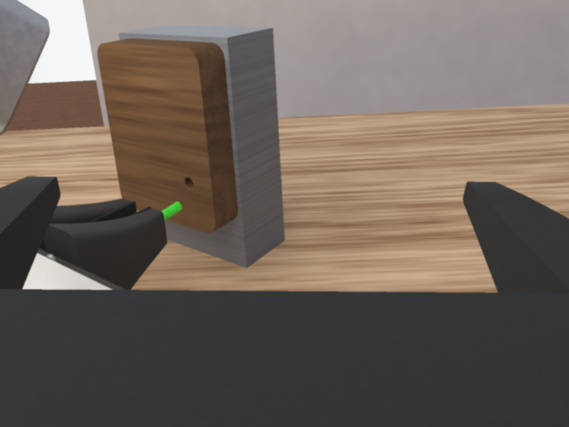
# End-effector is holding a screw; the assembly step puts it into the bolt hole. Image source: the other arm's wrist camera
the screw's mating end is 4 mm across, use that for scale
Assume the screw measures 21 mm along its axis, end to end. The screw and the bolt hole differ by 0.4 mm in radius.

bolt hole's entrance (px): (188, 183)
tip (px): (178, 205)
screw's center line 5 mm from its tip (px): (170, 211)
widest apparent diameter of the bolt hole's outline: 11 px
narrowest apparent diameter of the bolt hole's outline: 7 px
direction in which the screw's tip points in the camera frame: [0.58, -0.39, 0.71]
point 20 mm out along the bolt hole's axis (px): (151, 201)
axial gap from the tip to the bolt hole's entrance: 6.4 mm
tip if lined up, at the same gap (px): (177, 189)
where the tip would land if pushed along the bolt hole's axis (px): (190, 200)
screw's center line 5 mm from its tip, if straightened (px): (169, 210)

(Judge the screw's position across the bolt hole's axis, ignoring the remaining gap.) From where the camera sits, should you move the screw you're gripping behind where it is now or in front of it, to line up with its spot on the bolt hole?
In front

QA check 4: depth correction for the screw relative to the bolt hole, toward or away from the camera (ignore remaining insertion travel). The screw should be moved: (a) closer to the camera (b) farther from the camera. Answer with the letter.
a

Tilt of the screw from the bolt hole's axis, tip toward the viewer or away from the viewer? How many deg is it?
2 degrees toward
